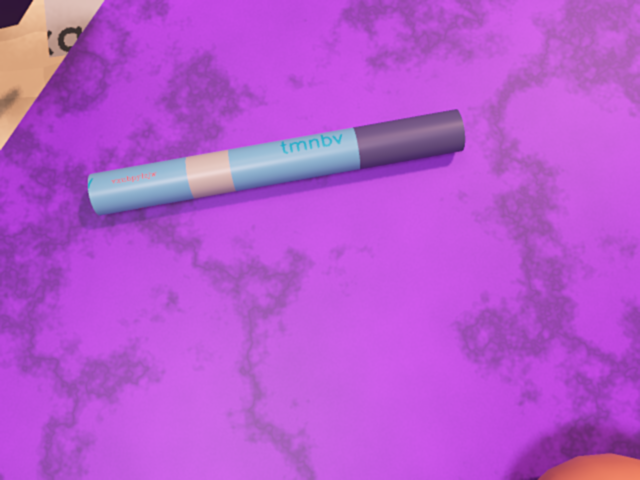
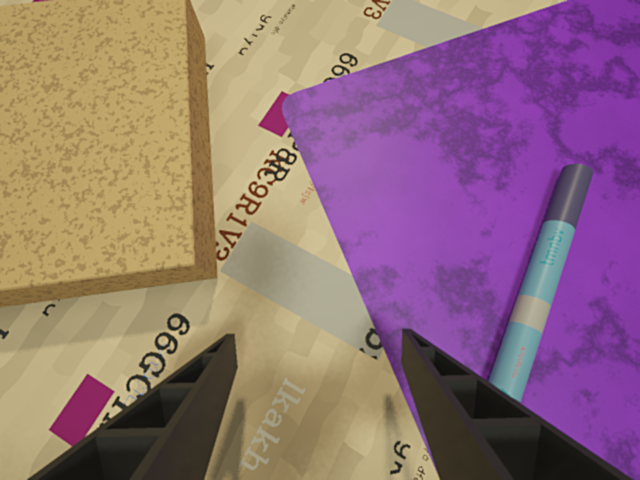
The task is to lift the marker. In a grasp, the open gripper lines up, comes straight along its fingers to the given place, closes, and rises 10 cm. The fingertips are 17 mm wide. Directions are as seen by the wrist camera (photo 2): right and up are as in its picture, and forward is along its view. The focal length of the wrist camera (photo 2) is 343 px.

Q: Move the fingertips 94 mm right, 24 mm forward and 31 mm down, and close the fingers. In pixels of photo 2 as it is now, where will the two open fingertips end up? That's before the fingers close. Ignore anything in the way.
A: (434, 397) and (577, 393)

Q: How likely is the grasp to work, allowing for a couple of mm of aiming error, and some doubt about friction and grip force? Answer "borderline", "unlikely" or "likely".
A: unlikely
